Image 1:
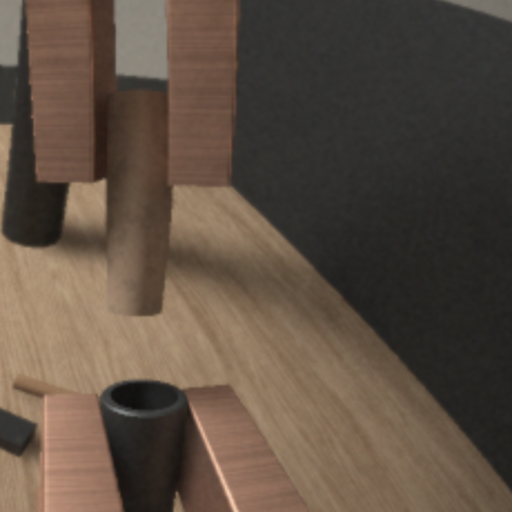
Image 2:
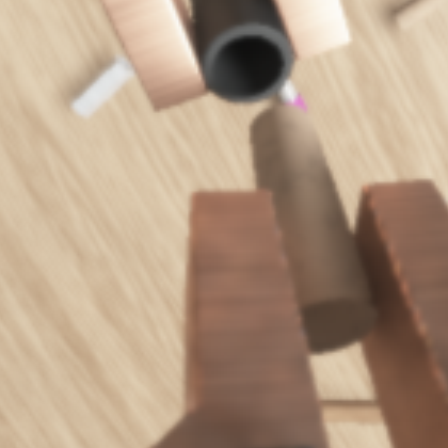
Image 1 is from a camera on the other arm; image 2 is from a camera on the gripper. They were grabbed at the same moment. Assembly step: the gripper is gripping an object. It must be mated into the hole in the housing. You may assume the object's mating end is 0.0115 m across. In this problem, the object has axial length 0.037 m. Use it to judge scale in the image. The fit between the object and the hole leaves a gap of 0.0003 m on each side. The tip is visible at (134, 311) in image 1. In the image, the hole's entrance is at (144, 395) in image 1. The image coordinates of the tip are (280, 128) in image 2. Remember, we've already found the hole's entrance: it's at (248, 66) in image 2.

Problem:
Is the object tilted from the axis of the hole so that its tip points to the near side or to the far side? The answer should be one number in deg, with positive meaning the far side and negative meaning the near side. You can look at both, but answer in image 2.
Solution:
-7
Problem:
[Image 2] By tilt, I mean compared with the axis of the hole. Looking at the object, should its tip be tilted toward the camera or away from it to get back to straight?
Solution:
away
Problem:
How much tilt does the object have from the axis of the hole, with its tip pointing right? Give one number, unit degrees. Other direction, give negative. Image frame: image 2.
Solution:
2
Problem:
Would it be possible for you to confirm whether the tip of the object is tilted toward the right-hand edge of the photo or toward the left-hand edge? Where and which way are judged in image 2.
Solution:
It is tilted toward the right-hand edge.
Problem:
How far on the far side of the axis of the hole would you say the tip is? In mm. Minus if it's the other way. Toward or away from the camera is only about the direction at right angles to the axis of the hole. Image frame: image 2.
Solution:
3.1
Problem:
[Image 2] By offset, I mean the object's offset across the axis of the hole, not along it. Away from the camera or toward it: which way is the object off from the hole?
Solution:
away
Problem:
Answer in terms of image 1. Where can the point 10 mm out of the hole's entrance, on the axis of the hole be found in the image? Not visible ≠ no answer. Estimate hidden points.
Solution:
(148, 343)
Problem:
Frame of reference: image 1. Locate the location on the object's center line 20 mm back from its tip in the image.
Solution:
(139, 196)
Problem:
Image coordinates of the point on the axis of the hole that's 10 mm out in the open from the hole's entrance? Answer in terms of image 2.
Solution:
(256, 99)
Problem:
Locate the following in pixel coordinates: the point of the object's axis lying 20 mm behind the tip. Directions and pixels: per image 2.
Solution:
(303, 224)
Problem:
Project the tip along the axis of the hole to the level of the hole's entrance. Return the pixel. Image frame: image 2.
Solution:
(265, 77)
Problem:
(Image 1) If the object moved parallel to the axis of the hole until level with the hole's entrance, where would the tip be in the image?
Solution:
(129, 388)
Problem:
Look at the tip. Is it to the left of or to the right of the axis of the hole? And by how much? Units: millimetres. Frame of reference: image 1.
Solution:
2.7 mm left
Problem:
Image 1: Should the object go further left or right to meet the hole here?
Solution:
right
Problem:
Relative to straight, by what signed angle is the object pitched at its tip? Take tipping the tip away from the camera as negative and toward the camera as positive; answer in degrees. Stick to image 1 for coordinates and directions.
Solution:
+7°
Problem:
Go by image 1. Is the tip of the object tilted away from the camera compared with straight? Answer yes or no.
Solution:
no
